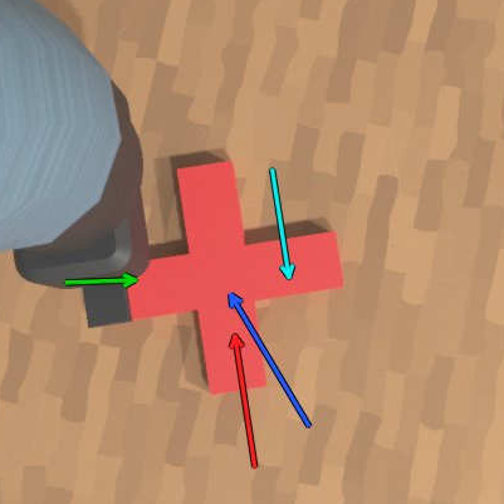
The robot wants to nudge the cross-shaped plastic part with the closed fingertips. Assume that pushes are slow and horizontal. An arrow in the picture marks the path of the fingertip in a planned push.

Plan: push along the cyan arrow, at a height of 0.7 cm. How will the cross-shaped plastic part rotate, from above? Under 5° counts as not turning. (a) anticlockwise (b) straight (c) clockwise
c

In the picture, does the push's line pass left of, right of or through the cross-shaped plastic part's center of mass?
Right of it

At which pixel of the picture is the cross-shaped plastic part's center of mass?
(222, 277)

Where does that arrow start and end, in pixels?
From (272, 170) to (288, 276)
